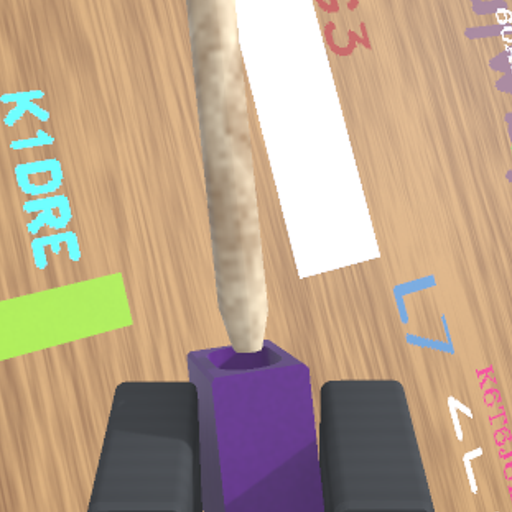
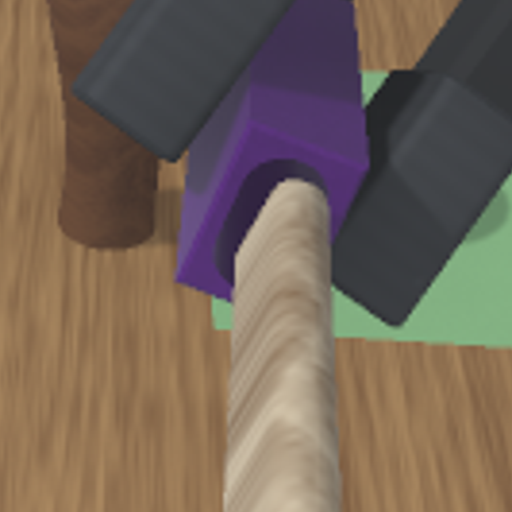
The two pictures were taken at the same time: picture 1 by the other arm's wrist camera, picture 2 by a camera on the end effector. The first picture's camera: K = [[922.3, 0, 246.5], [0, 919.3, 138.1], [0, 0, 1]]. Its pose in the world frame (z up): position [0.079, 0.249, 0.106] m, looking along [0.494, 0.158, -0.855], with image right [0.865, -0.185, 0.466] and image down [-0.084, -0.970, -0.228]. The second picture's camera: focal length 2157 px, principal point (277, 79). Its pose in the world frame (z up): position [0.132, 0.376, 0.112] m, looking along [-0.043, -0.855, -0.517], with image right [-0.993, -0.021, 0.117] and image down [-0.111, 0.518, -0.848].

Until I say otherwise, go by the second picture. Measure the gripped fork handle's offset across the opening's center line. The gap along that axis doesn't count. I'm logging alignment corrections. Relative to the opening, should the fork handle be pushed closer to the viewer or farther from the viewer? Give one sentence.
It should be pushed farther from the viewer.

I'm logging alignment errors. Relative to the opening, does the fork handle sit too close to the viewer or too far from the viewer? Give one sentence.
It sits too close to the viewer.

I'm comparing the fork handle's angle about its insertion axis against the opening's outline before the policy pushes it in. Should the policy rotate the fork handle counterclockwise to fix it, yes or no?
Yes.

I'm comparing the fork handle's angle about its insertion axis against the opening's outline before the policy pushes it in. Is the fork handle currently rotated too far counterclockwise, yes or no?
No.

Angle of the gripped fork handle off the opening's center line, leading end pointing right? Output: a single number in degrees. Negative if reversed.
0

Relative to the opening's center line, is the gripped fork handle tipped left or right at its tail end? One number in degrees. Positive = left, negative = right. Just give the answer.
0
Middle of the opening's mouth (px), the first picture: (243, 357)
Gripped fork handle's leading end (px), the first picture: (246, 347)
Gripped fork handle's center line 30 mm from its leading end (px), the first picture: (216, 57)
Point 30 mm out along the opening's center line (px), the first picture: (213, 73)
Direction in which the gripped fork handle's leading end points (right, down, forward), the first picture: [0.10, 0.99, -0.02]
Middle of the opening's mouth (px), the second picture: (271, 227)
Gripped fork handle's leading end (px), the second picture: (281, 212)
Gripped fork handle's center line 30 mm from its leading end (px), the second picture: (280, 422)
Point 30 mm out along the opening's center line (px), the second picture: (268, 437)
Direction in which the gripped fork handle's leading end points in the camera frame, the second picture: [0.00, -0.37, 0.93]
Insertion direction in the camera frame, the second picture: [0.00, -0.37, 0.93]
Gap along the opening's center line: 1.4 mm
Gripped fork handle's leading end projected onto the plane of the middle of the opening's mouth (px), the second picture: (281, 204)
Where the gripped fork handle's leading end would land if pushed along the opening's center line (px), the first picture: (248, 360)
